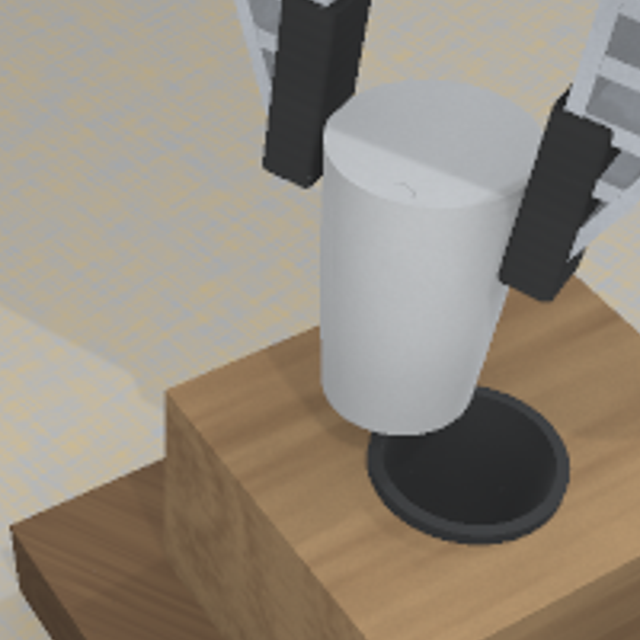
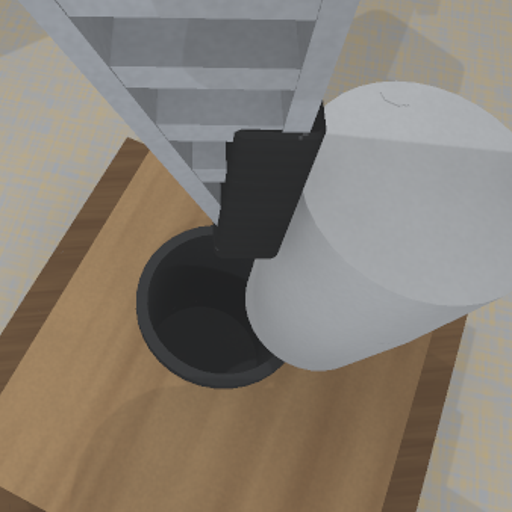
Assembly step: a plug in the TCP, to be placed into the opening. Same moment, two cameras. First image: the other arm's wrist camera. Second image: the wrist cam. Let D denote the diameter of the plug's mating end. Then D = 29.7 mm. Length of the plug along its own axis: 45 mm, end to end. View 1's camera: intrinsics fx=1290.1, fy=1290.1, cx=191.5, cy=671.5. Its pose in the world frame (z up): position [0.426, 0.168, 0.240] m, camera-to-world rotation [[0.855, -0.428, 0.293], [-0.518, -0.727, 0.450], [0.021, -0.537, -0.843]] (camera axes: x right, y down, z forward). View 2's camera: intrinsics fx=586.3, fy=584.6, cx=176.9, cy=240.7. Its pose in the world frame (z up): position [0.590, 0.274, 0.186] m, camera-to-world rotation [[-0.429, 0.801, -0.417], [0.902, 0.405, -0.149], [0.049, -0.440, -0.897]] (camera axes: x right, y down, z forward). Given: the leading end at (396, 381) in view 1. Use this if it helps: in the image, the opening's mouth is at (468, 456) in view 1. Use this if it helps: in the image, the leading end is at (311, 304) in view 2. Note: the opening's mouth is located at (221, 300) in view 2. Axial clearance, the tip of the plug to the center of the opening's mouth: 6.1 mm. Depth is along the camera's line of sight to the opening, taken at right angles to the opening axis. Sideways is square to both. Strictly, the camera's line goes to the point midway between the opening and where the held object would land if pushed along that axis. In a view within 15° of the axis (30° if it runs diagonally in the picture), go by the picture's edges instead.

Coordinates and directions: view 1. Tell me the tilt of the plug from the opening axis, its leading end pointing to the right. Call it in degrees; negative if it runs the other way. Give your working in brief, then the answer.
Leading end at (396, 381)
30 mm back along its center line: (420, 232)
If it were straight, that would be at (427, 238)
The difference has a component of 8.8 px to the left
At about 6.61 px/mm, that's 8.8 / 6.61 = 1.3 mm
Its back end leans asin(1.3 / 30) = 2° that way, so its leading end points to the right
Final answer: 2
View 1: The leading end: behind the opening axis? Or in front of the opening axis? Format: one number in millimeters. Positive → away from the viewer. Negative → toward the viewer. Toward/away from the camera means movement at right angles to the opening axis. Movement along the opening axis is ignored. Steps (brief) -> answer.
View 1: leading end at (396, 381), opening at (468, 456)
View 2: leading end at (311, 304), opening at (221, 300)
Let g be the gap along the axis, d the offset away from view 1's camera, and s the offset to the right in view 1
s ≈ -14.9 mm
In view 1 it looks 9.1 mm out along the axis: 0.69 g + 0.72 d + 0.03 s = 9.1
In view 2 it looks 4.9 mm out along the axis: 0.37 g - 0.75 d - 0.55 s = 4.9
Solving: g = 6.1 mm, d = 7.4 mm
Final answer: 7.4
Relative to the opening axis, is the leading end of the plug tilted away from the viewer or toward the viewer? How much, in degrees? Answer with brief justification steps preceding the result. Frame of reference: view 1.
If it were straight, the plug would be seen about 46° from end-on
It's seen about 48° from end-on
Its back end leans 48 - 46 = 2° away from the viewer, so its leading end points toward the viewer
Final answer: toward, 2°
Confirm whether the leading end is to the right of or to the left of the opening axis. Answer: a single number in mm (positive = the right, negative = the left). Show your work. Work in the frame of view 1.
Leading end at (396, 381), opening at (468, 456)
Gap along the axis ≈ 6.1 mm
Pushed straight in, it lands at (391, 407)
Its miss has a component of 87.2 px to the left
Scale that way ≈ 5.83 px/mm
Offset = 87.2 / 5.83 = 15.0 mm
Final answer: -15.0
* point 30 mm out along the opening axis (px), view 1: (509, 322)
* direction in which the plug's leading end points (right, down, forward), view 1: [0.01, 0.57, 0.82]
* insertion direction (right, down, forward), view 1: [-0.02, 0.54, 0.84]
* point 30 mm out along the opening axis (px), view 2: (243, 233)
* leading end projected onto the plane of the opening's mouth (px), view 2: (303, 314)
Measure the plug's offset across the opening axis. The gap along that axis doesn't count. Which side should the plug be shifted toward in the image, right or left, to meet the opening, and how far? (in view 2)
Left, 15.7 mm
